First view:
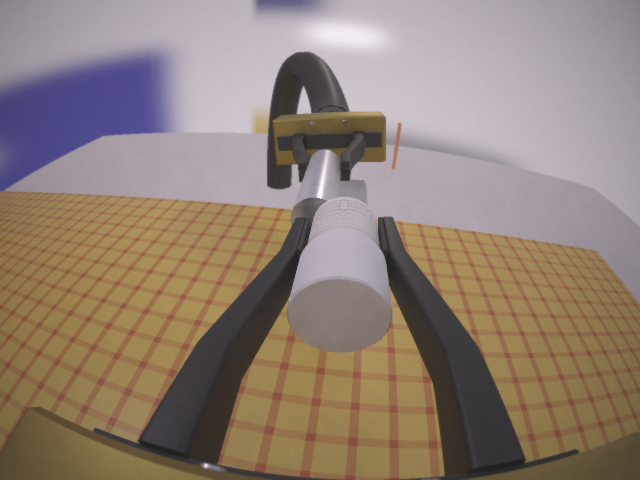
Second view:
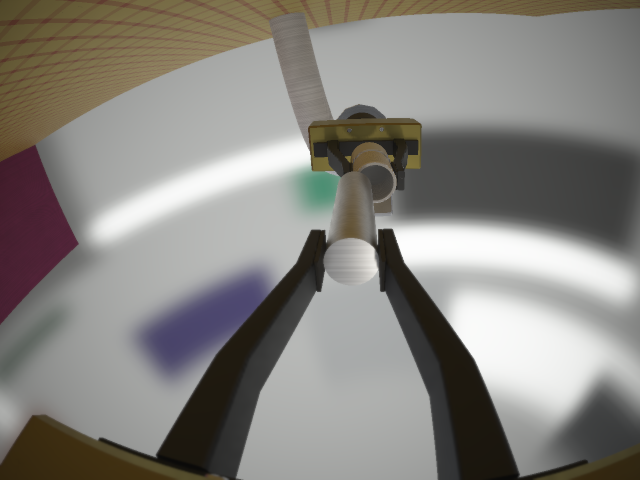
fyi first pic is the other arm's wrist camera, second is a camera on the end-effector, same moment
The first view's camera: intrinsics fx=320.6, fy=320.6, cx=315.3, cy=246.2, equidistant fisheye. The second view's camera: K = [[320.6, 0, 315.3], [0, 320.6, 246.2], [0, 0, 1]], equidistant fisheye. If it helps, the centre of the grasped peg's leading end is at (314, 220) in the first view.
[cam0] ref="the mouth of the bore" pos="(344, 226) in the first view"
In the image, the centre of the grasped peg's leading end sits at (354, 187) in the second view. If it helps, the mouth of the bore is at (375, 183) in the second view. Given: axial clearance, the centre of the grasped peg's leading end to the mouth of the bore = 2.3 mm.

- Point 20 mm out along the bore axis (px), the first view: (345, 208)
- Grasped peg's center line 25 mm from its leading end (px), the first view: (318, 200)
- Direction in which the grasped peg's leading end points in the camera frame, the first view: [-0.08, 0.51, -0.86]
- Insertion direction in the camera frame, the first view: [-0.10, 0.52, -0.85]
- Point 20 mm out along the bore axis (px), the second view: (377, 192)
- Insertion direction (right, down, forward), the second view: [0.09, -0.50, 0.86]
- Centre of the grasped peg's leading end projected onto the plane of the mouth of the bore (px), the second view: (354, 186)
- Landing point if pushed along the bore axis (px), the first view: (314, 222)

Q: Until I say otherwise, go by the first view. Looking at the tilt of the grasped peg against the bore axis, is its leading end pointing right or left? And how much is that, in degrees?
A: 1.4° right

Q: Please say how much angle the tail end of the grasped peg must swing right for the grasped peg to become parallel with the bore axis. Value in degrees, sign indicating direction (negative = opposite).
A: +1.4

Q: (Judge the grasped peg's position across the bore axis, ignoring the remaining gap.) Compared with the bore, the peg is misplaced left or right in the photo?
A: Left

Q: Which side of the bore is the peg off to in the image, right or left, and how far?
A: Left, 15 mm

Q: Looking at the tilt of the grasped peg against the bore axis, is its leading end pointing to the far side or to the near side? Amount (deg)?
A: 1.1° to the near side

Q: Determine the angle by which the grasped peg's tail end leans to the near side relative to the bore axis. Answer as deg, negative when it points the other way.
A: -1.1

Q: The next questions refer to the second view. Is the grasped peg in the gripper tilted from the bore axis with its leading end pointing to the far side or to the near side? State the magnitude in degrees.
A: 1.0° to the far side

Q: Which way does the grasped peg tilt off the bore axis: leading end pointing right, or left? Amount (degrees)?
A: 1.4° right
